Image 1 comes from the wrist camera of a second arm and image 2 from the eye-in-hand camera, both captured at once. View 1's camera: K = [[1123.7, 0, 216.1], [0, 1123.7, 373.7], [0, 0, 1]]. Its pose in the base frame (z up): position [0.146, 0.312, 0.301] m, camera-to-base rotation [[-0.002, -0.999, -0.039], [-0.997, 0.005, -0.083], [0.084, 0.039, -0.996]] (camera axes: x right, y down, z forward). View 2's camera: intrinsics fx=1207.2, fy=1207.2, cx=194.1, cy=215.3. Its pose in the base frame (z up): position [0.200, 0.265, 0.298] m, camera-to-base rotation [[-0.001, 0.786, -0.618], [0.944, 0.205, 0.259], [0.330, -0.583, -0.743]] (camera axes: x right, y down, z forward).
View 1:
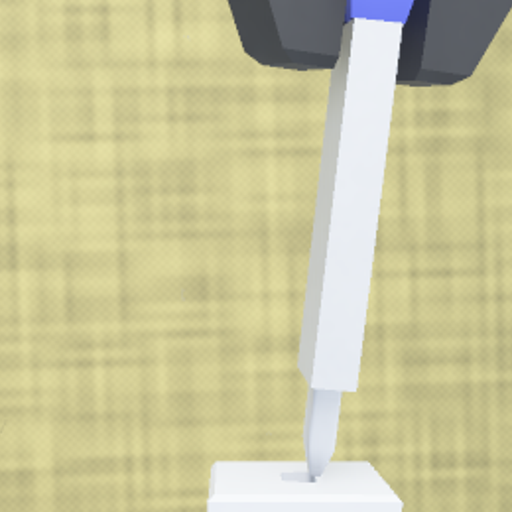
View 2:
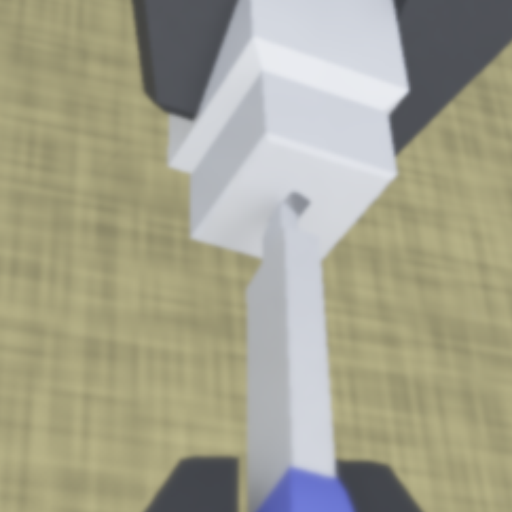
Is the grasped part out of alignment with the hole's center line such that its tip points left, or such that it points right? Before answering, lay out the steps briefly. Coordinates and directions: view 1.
Tip at (314, 473)
30 mm back along its center line: (367, 23)
If it were straight, that would be at (317, 30)
The difference has a component of 49.3 px right
At about 15.33 px/mm, that's 49.3 / 15.33 = 3.2 mm
Its tail end leans asin(3.2 / 30) = 6° that way, so its tip points left
Final answer: left
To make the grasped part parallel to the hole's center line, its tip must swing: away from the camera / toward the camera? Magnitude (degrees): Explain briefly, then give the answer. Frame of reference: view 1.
If it were straight, the grasped part would be seen about 81° from end-on
It's seen about 75° from end-on
Its tail end leans 81 - 75 = 6° toward the camera, so its tip points away from the camera
Final answer: toward, 6°
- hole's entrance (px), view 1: (297, 476)
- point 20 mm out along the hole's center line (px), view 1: (299, 185)
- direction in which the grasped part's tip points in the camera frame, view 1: [-0.10, 0.98, 0.19]
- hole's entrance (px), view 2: (290, 210)
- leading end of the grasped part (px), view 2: (280, 208)
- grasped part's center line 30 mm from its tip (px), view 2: (290, 505)
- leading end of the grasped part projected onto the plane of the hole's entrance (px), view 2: (280, 205)
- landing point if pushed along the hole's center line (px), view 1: (314, 477)
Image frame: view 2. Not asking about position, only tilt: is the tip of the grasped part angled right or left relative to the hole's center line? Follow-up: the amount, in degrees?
right, 1°
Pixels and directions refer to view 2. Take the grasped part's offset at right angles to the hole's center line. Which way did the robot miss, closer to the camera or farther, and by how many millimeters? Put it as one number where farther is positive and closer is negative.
-0.7 mm
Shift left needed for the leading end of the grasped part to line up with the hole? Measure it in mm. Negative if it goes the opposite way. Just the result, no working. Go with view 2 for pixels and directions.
-0.9
